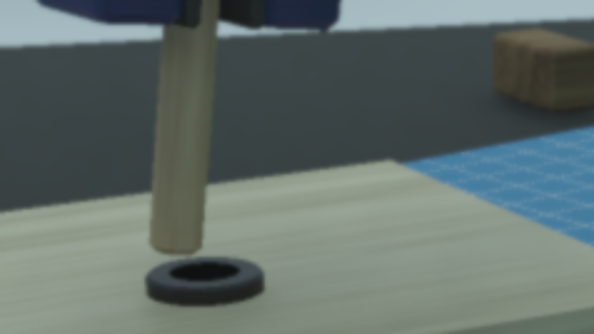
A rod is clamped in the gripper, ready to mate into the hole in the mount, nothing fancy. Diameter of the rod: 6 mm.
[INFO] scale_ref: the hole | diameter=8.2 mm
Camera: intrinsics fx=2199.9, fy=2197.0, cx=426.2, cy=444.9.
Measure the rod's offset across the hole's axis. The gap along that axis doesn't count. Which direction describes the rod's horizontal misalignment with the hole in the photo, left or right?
Left
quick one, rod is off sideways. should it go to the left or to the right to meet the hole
to the right
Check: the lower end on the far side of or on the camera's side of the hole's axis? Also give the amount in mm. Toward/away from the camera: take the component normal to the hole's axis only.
Camera's side, 3.1 mm
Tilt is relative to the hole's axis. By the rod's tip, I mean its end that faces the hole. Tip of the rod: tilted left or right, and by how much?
Left by 7°
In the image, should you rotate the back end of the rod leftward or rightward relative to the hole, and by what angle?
Leftward, 7°
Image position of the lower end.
[175, 251]
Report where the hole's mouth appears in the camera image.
[204, 271]
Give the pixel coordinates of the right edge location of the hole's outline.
[240, 270]
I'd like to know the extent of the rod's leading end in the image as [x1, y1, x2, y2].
[155, 247, 194, 255]
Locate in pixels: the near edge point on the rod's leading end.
[175, 255]
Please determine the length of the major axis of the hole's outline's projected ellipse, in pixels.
72 px
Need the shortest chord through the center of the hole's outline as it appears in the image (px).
19 px
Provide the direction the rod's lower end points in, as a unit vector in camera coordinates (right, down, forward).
[-0.10, 0.96, 0.28]
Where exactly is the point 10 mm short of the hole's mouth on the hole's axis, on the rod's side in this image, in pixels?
[200, 186]
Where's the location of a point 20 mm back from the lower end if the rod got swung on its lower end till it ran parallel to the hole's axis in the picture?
[165, 75]
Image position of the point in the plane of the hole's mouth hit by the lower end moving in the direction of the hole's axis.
[176, 280]
